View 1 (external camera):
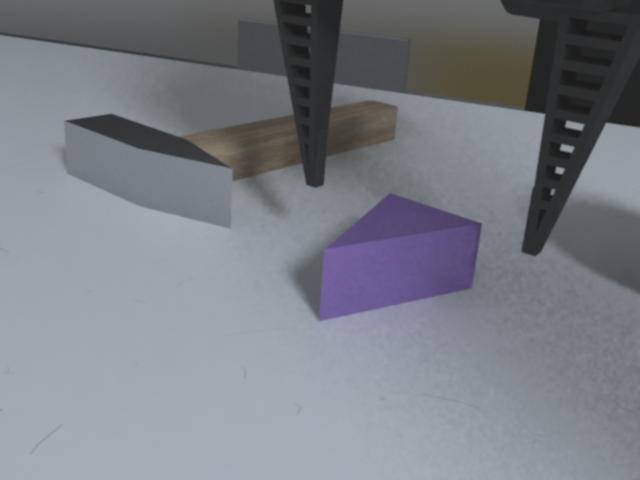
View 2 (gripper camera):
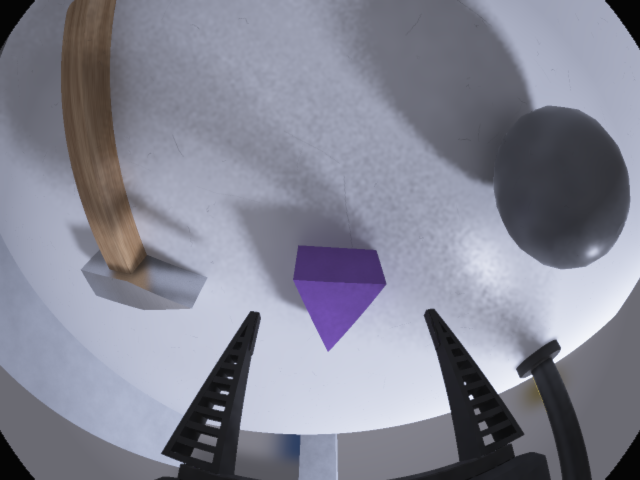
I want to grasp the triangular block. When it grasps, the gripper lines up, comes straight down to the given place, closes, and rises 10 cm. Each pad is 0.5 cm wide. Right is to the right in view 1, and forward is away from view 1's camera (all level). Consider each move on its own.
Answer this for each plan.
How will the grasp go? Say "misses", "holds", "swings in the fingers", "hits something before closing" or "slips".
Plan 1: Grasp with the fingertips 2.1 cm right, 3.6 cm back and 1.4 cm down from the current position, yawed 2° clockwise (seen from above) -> hits something before closing
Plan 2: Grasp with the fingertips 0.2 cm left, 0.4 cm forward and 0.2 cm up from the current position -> misses
